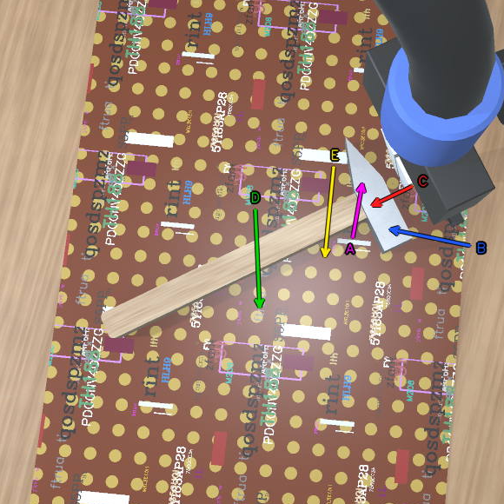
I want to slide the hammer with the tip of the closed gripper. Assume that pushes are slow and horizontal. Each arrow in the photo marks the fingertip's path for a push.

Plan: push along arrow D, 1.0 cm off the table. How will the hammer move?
It slides, and turns counterclockwise by about 30° (seen from above).
